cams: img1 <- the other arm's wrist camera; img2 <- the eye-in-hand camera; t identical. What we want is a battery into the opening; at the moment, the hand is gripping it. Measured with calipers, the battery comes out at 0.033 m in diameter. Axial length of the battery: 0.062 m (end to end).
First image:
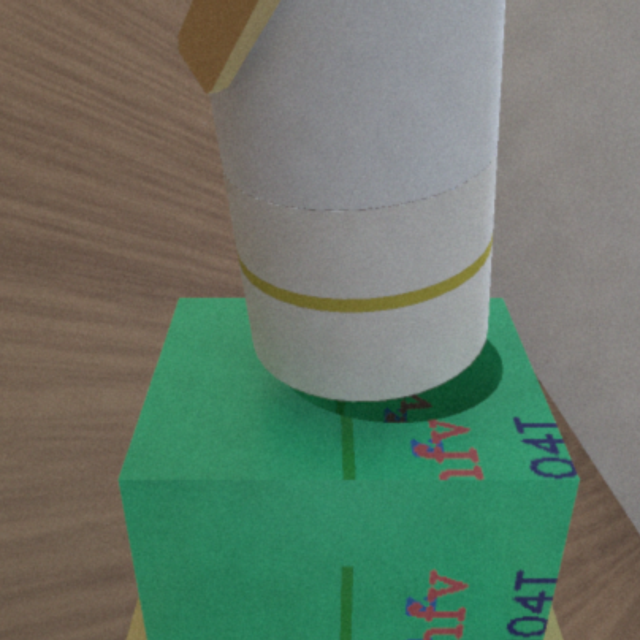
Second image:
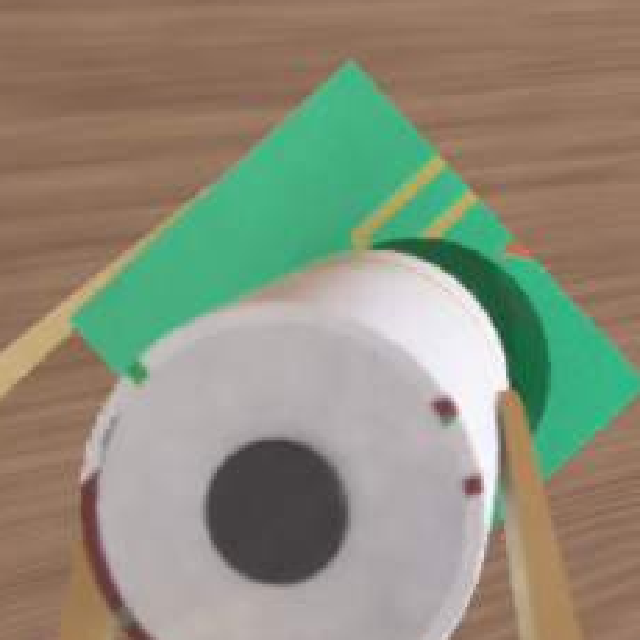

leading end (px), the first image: (368, 327)
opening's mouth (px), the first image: (389, 358)
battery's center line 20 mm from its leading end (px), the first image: (360, 197)
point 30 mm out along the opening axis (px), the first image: (400, 163)
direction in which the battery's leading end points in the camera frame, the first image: [0.09, 0.77, 0.63]
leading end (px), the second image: (371, 383)
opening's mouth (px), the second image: (417, 370)
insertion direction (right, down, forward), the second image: [0.01, 0.01, 1.00]
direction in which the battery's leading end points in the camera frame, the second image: [0.15, 0.00, 0.99]
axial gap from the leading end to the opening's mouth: 8 mm
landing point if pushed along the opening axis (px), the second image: (370, 374)
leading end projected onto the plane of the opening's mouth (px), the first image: (367, 375)
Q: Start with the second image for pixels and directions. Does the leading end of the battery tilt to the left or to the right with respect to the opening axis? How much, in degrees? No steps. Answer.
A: 8 degrees right
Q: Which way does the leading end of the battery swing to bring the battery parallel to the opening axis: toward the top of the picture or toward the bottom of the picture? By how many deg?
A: 1 degree down
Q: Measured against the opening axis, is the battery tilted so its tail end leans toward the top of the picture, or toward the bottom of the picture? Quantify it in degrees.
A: 1 degree down
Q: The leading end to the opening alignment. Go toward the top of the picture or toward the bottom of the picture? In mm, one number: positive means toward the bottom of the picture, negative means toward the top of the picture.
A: -1
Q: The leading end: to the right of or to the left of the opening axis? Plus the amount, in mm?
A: 6 mm left
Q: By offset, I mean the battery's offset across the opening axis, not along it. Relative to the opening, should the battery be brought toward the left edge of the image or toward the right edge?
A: It should be brought toward the right edge.
